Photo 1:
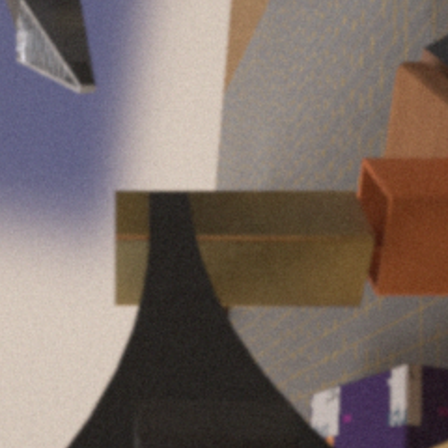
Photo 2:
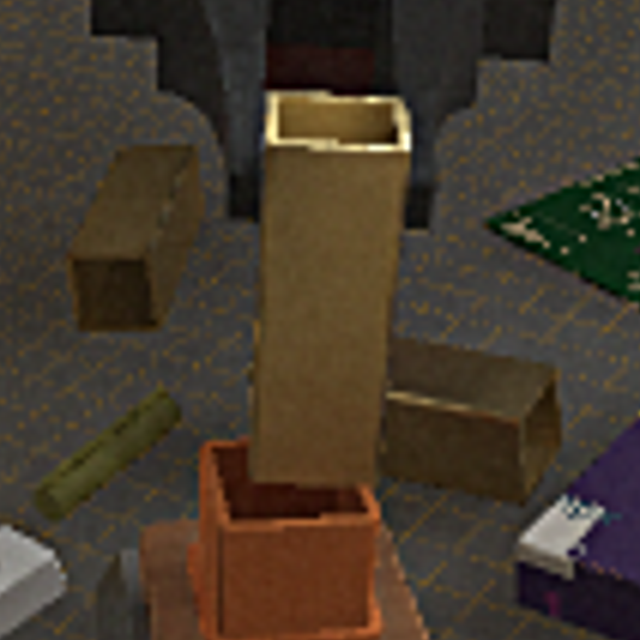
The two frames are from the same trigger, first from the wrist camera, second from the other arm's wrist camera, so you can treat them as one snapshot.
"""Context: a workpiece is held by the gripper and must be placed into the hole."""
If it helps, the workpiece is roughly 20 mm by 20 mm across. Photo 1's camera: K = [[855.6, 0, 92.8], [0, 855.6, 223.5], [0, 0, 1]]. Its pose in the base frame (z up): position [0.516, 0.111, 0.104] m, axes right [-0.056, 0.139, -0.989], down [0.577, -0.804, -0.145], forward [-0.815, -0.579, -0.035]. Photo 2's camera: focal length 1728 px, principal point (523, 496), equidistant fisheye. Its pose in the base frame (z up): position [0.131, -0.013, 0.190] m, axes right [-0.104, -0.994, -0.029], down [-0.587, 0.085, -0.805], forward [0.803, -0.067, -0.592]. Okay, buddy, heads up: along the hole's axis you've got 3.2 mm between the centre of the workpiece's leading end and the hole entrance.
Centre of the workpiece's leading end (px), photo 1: (357, 248)
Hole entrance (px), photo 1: (369, 224)
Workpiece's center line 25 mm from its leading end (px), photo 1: (247, 247)
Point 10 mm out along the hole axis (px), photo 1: (326, 224)
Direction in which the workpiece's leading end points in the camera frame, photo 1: [1.00, 0.00, -0.03]
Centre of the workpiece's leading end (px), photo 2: (313, 449)
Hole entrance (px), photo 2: (288, 479)
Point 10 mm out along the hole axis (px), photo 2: (291, 425)
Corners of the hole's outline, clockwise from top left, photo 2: (211, 446), (341, 439), (369, 514), (230, 523)
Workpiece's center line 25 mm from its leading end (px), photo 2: (323, 309)
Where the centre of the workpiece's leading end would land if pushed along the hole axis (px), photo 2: (311, 466)
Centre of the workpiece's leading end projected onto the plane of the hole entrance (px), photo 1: (371, 248)

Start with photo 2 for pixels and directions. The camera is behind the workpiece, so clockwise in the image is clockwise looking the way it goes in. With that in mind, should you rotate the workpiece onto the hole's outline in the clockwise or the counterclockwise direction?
Rotate it in the counterclockwise direction.

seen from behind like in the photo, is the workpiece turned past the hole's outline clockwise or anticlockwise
clockwise

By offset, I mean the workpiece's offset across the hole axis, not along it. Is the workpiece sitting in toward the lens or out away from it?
out

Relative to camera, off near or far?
Far

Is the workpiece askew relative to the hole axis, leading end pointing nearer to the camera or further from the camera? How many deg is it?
0 degrees

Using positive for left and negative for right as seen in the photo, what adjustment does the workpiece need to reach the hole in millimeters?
+4 mm

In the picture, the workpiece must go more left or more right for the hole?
More left
